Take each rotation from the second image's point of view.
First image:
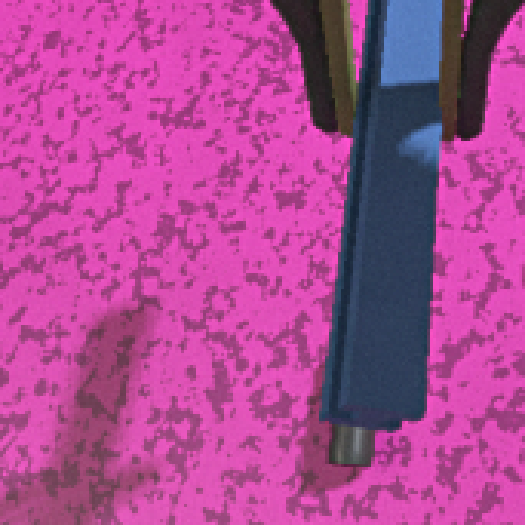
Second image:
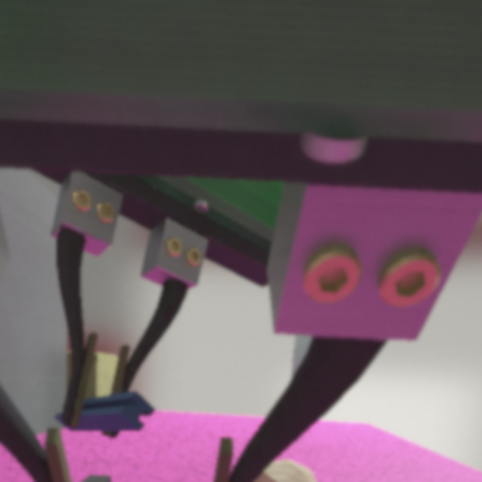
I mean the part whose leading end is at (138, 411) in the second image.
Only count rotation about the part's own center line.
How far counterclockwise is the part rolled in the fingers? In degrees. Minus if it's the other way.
-25
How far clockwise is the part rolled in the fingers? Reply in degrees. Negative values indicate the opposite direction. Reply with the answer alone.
25
